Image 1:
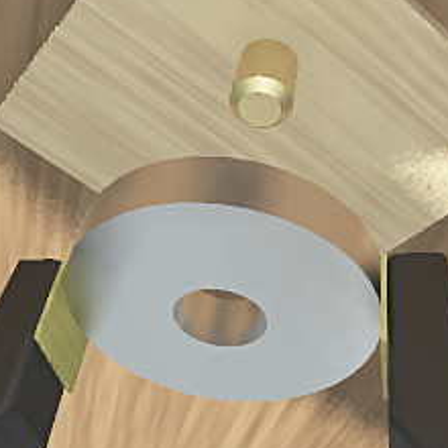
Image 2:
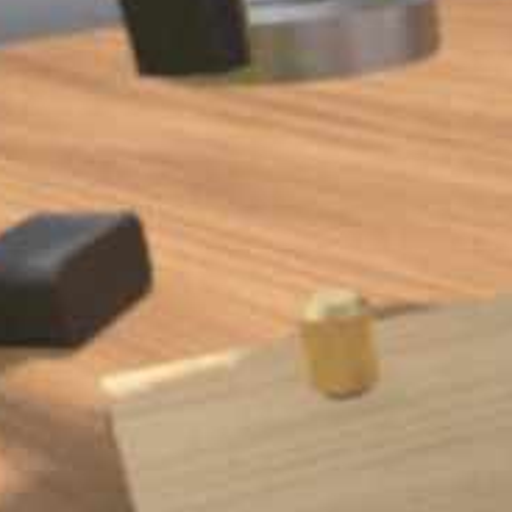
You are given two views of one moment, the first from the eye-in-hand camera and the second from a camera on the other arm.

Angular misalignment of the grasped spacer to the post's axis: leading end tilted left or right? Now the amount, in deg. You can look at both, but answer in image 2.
0°
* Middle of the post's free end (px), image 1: [259, 109]
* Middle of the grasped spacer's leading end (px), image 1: [228, 272]
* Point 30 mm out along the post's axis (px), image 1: [237, 224]
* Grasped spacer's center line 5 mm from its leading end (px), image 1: [223, 298]
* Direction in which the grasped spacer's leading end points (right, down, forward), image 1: [0.04, -0.71, 0.70]
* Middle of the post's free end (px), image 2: [333, 297]
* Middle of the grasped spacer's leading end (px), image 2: [296, 57]
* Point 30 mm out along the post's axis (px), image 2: [308, 122]
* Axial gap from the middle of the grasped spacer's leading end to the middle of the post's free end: 40.1 mm
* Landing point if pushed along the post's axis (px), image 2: [331, 296]
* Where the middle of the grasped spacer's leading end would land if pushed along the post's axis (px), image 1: [259, 107]
